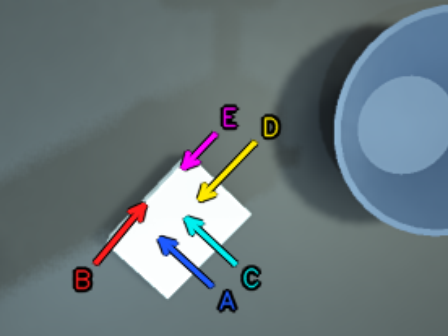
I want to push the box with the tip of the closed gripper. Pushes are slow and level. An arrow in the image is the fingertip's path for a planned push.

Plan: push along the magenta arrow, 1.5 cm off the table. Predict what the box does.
It slides, and turns counterclockwise by about 15° (seen from above).
